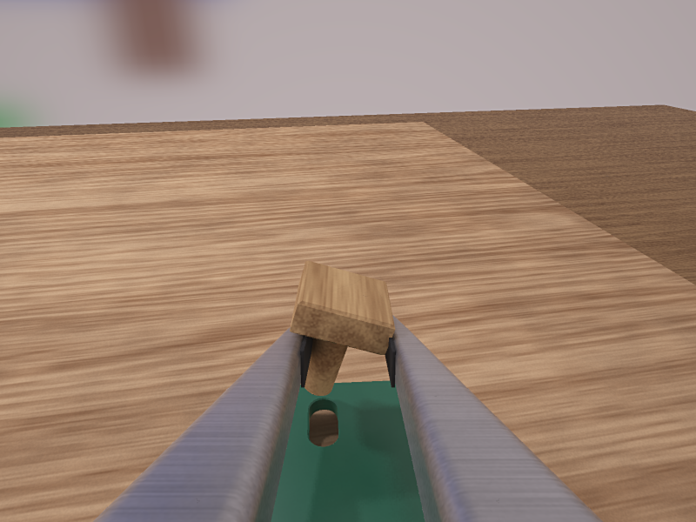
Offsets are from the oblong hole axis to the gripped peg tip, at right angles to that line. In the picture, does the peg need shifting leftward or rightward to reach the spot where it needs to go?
It needs shifting rightward.

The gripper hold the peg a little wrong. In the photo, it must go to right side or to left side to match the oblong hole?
Right side

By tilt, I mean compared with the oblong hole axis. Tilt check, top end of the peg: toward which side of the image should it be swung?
Left

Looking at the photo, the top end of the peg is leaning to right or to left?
right

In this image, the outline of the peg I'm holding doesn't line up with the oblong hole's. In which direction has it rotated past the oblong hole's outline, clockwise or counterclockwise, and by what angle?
Clockwise, 3.4°.

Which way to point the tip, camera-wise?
Away from the camera.

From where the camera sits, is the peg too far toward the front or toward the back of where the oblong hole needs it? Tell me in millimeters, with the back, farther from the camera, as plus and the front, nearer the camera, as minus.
+6.5 mm

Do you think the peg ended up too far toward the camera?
No
